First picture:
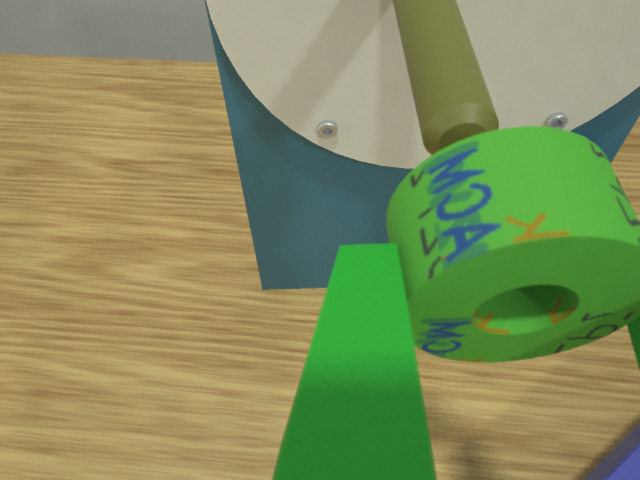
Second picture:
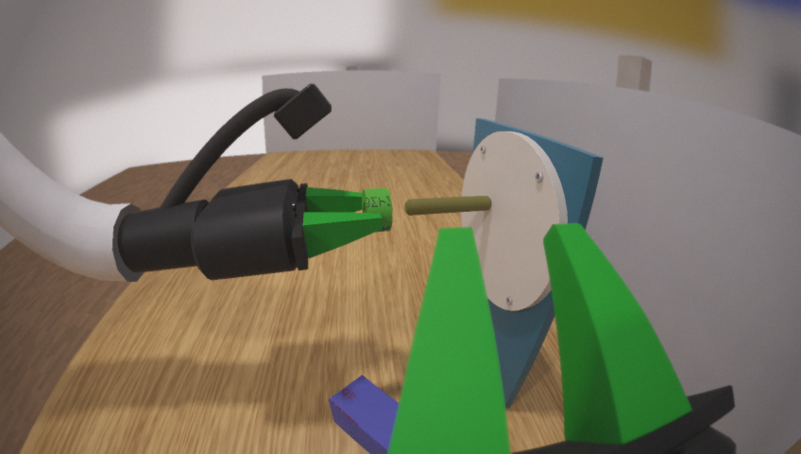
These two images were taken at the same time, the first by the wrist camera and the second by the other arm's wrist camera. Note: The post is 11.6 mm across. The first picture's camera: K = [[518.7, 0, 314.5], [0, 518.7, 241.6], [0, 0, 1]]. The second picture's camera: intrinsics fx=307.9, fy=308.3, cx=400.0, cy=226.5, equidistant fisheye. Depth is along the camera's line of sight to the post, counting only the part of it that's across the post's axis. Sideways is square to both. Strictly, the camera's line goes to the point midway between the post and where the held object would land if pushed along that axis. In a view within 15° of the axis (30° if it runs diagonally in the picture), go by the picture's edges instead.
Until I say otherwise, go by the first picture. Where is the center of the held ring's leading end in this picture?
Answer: [493, 207]
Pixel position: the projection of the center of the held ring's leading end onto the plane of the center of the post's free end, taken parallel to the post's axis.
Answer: [473, 141]
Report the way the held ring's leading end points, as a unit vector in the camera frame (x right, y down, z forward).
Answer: [-0.02, -0.80, 0.60]
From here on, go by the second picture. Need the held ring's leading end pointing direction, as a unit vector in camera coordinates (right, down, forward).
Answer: [0.97, -0.07, 0.24]
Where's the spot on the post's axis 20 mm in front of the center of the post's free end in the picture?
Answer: [377, 209]
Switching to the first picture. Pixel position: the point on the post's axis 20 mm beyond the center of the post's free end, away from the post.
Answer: [492, 248]
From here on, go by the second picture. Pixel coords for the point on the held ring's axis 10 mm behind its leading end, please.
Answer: [373, 210]
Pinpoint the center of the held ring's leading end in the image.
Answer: [387, 209]
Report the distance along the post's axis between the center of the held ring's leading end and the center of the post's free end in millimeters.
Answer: 13.3 mm
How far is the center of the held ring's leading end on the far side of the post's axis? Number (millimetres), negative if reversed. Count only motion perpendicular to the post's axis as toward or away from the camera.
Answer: -1.6
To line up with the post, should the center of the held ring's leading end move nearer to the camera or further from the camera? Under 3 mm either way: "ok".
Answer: ok
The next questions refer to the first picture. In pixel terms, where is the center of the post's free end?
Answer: [462, 142]
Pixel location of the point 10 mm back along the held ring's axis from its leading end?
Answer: [511, 268]
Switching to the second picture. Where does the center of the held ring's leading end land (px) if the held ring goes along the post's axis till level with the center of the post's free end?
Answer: [406, 208]
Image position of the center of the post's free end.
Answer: [406, 207]
